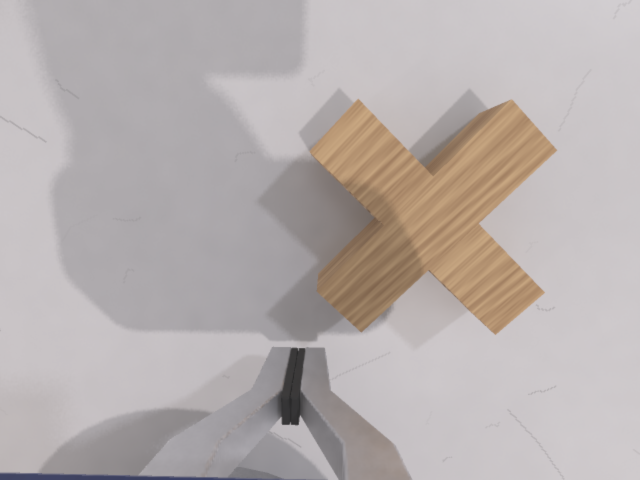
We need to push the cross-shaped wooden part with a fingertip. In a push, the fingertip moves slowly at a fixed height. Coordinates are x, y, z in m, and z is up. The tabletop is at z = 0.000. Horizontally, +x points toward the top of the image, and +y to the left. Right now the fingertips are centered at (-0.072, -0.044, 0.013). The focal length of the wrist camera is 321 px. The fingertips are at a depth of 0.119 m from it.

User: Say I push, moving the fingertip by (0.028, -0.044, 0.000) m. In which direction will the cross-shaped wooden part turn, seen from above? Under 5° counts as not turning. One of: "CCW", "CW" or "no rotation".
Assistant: CCW

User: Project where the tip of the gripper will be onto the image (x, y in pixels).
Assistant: (421, 286)

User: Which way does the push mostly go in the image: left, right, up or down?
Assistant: right

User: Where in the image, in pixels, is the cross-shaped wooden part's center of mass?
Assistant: (421, 220)

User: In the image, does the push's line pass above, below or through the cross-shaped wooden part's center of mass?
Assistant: Below it

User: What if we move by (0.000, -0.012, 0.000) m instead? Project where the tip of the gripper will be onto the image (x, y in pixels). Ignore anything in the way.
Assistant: (331, 358)

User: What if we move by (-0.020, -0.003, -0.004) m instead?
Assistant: (307, 398)

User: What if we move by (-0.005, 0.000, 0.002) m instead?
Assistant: (298, 373)
